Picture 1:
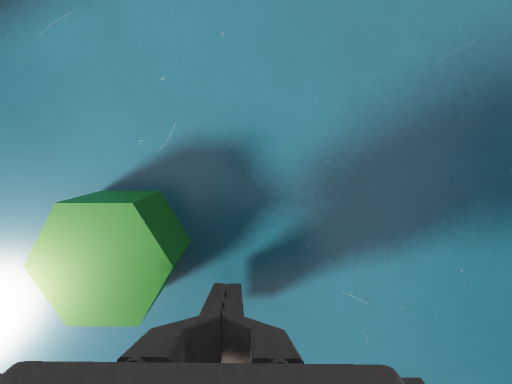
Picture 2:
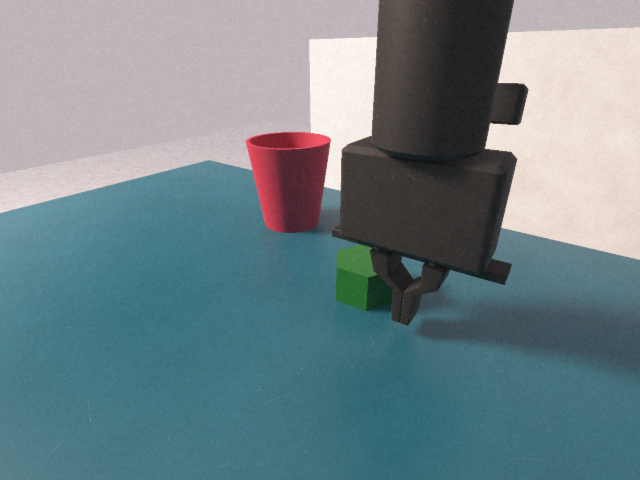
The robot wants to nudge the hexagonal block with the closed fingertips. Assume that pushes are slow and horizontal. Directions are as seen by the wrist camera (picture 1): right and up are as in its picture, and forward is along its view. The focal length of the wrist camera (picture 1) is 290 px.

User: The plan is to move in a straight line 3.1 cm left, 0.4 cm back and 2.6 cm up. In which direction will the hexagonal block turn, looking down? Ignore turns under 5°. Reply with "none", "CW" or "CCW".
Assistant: CCW

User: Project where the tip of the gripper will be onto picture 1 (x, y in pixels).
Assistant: (150, 246)

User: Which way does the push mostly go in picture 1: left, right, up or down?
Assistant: left

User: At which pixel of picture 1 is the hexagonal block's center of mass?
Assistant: (118, 251)

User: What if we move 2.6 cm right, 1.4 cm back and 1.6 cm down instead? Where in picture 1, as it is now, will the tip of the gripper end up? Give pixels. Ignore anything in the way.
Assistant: (293, 361)
